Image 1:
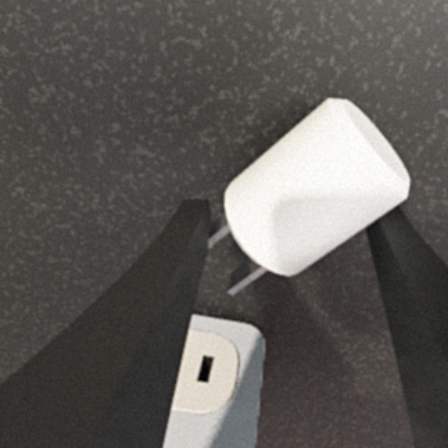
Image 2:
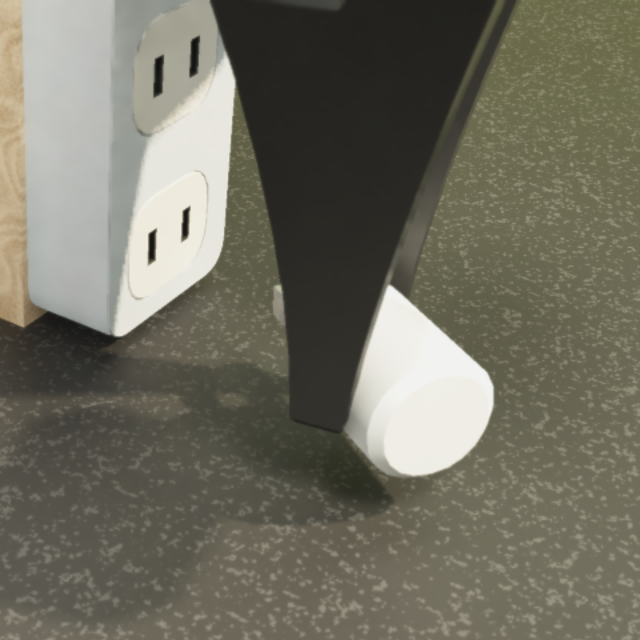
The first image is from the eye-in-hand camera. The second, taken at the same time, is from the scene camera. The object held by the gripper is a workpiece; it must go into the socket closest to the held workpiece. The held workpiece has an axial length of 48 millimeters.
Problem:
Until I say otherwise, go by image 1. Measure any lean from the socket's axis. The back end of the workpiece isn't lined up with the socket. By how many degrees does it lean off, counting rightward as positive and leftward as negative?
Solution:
+34°
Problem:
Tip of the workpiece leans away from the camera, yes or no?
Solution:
Yes
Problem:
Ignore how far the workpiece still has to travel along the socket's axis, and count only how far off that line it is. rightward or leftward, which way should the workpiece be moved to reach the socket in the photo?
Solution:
leftward
